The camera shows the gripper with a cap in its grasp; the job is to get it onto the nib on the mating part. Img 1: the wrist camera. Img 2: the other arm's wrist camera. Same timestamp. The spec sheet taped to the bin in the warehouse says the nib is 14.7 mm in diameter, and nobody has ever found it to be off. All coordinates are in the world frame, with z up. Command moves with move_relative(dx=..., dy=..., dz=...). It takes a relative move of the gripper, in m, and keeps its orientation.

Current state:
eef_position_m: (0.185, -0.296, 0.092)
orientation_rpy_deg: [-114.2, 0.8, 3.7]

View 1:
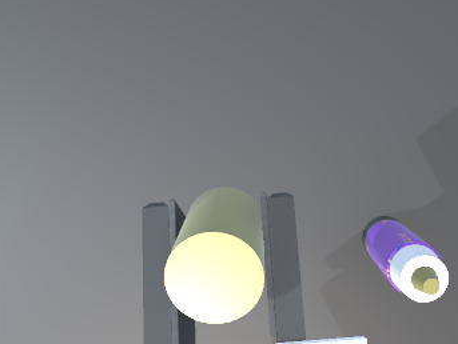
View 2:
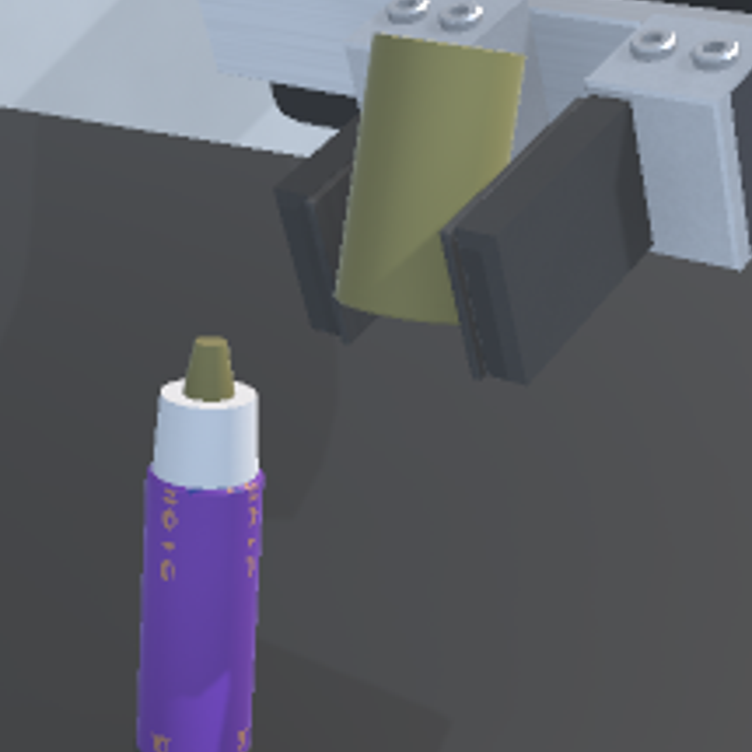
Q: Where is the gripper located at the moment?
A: (0.185, -0.296, 0.092)

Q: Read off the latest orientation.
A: [-114.2, 0.8, 3.7]
